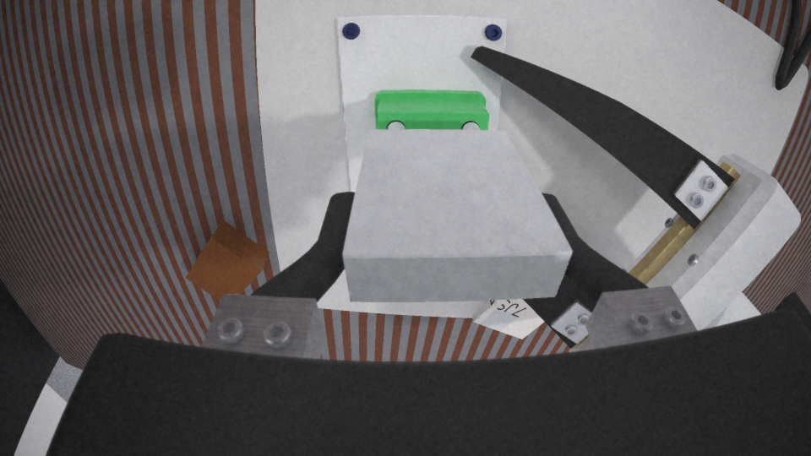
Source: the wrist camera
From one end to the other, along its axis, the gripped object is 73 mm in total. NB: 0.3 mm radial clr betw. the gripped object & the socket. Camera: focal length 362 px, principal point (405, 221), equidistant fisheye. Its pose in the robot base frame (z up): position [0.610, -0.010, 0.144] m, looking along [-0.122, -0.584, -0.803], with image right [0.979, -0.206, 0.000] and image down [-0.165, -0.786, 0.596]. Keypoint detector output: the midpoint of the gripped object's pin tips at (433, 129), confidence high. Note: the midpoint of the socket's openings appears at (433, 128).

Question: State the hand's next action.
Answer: It's lined up and straight, so guide it straight in.
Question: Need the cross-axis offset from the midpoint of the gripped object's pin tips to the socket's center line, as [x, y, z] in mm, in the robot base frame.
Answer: [-0.1, 0.1, 0.0]
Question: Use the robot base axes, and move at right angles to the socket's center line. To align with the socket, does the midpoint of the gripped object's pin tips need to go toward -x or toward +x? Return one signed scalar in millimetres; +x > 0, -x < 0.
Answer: 0
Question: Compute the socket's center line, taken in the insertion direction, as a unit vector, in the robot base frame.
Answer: [0.00, 0.00, -1.00]
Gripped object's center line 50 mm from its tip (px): (448, 209)
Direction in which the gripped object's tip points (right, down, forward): [0.00, -0.60, 0.80]
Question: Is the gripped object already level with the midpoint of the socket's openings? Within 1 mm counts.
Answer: Yes
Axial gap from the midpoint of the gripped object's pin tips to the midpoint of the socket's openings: 0 mm
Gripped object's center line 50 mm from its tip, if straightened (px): (448, 209)
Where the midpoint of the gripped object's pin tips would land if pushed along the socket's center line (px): (433, 129)
